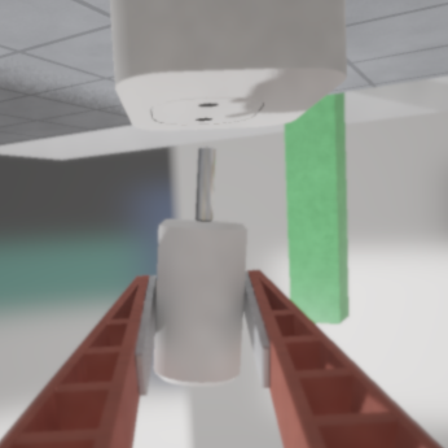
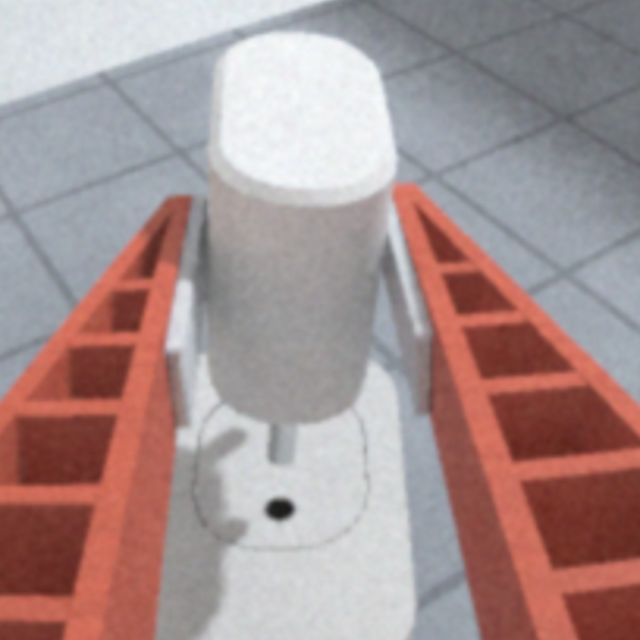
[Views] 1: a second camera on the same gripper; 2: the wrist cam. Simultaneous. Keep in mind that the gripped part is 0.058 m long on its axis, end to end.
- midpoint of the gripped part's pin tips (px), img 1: x=206, y=151
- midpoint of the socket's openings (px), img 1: x=206, y=112
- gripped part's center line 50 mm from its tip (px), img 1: x=197, y=336
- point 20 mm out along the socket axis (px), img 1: x=209, y=190
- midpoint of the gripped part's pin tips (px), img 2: x=279, y=412
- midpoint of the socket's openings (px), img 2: x=280, y=463
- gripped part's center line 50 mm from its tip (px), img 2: x=297, y=151
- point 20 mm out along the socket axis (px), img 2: x=274, y=380
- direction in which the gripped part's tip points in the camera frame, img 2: [-0.07, 0.83, 0.56]
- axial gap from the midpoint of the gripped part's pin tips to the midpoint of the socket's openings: 10 mm
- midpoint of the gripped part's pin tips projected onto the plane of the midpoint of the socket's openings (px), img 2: x=282, y=450
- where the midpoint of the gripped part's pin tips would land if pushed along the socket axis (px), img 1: x=204, y=115
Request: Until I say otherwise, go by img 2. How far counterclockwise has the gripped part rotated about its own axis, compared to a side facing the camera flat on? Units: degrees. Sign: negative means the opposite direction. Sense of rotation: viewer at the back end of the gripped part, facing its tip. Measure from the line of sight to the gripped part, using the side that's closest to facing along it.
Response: 4.2
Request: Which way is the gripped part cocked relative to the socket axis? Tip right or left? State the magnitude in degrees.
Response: left, 5.4°
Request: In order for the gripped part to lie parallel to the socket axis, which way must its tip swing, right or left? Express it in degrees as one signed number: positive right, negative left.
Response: 5.4
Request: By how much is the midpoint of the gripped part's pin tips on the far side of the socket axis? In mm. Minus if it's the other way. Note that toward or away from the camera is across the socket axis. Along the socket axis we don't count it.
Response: 3
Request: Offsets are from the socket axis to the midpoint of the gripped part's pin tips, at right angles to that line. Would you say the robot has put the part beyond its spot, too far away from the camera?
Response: Yes
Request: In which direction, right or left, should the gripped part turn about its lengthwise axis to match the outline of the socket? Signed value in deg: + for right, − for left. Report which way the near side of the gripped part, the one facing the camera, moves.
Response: -2.3
